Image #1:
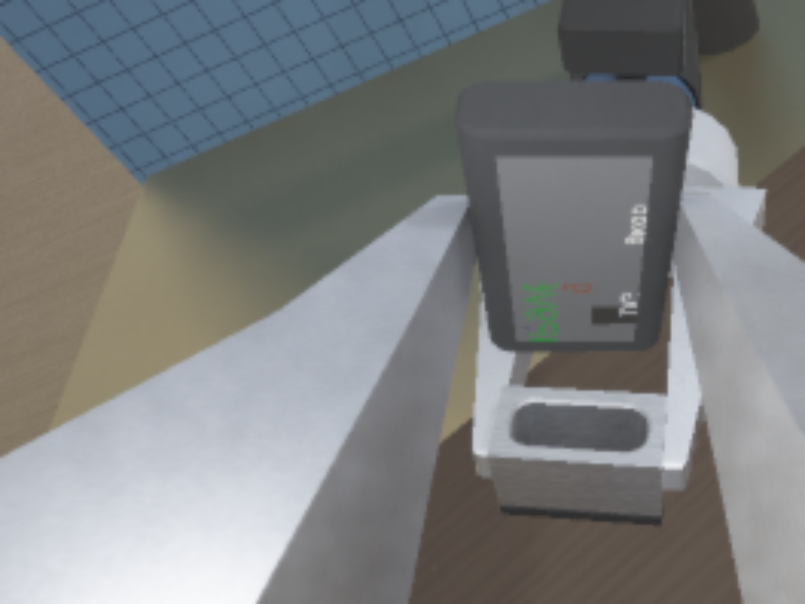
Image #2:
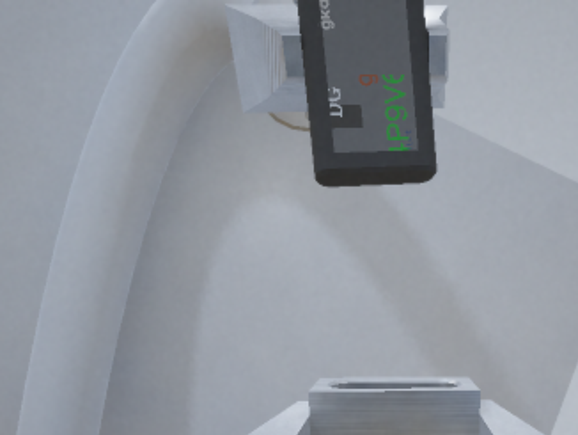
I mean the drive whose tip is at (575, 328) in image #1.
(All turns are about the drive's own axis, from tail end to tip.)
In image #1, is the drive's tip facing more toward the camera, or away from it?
Away

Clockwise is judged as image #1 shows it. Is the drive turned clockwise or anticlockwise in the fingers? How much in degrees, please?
0°

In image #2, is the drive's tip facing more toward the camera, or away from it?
Toward

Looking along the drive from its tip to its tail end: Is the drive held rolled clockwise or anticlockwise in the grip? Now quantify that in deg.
0°
